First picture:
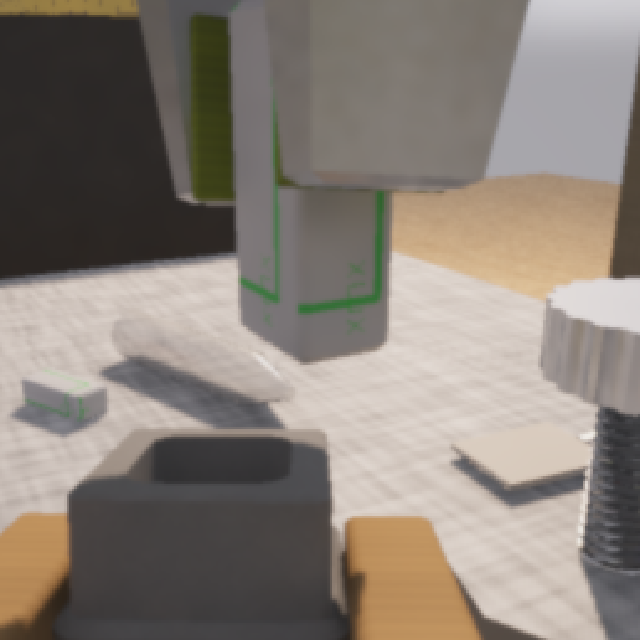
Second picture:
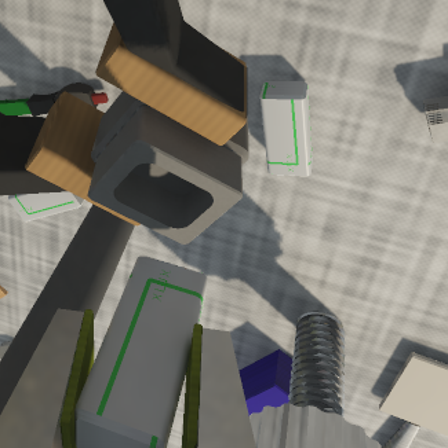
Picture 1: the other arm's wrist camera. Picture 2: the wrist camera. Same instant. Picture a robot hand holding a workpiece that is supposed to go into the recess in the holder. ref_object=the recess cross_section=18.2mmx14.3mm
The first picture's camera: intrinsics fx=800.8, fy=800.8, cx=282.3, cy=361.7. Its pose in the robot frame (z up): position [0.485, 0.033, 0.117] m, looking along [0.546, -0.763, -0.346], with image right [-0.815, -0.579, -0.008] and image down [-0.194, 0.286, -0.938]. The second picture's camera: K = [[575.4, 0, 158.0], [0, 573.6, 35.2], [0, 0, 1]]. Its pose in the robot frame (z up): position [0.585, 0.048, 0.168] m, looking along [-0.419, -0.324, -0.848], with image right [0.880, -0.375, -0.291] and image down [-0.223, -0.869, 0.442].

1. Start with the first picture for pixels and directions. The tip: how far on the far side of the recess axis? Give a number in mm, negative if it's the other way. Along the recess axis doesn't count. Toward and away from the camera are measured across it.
+8.4

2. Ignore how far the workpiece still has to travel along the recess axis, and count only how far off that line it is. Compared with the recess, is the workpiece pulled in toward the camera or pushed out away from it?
Pushed out

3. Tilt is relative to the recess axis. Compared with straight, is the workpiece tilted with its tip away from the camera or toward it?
It's tilted with its tip away from the camera.

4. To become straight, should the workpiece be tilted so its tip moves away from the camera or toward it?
It should be tilted so its tip moves toward the camera.

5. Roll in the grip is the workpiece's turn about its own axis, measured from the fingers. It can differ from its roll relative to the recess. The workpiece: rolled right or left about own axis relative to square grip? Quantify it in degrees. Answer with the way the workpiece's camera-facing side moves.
1 degree left

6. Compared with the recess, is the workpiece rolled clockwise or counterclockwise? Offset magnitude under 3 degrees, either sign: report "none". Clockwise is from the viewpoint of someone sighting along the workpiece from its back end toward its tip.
Counterclockwise

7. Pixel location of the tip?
(310, 339)

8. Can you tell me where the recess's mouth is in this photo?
(215, 456)

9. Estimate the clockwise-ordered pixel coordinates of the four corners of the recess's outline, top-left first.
(158, 434), (293, 435), (288, 484), (117, 482)

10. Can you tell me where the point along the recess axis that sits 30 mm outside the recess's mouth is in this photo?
(211, 129)

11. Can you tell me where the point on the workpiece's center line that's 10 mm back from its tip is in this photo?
(310, 244)

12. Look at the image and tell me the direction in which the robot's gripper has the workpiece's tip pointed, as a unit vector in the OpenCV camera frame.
[0.01, 0.94, 0.34]

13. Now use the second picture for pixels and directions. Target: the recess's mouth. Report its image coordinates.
(163, 197)

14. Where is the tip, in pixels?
(171, 279)

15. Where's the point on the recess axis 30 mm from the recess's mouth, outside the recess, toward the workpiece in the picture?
(144, 345)

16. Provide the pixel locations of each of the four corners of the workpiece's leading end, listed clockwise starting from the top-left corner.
(143, 255), (204, 273), (199, 302), (140, 284)

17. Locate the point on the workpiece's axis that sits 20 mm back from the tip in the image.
(140, 372)

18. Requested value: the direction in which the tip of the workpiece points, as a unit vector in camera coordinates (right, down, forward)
[0.29, -0.44, 0.85]

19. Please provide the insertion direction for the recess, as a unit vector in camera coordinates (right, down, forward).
[0.11, -0.56, 0.82]

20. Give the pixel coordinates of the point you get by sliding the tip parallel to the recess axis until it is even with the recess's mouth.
(175, 236)

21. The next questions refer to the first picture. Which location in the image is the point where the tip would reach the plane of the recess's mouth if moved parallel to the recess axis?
(310, 435)
